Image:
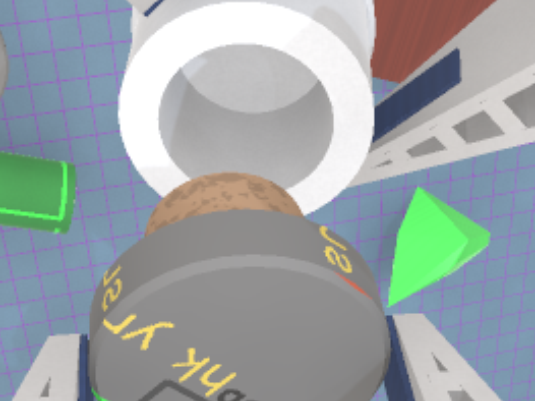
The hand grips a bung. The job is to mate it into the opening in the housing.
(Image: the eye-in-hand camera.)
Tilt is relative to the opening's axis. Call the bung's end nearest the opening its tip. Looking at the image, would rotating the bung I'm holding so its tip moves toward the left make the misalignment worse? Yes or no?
Yes
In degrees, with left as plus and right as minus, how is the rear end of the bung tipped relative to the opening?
-7.7°
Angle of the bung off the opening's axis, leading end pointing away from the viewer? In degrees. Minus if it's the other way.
0.7
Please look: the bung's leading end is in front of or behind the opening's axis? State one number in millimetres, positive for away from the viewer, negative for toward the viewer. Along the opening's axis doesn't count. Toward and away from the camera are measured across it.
3.2
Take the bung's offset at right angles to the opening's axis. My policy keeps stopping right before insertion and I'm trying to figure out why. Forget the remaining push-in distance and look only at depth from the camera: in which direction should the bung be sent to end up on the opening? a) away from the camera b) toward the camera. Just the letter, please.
b
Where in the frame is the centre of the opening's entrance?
(245, 126)
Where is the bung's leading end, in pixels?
(225, 239)
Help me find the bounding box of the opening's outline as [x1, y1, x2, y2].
[158, 44, 333, 196]
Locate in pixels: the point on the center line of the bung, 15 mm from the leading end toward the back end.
(233, 306)
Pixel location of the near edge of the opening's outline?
(253, 43)
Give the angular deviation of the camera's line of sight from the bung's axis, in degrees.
40.2
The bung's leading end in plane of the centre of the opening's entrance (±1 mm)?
no
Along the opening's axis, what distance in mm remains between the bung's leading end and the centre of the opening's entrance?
26.1 mm
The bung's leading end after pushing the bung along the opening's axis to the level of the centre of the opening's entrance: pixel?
(234, 141)
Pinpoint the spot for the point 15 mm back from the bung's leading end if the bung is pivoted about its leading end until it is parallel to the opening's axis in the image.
(219, 306)
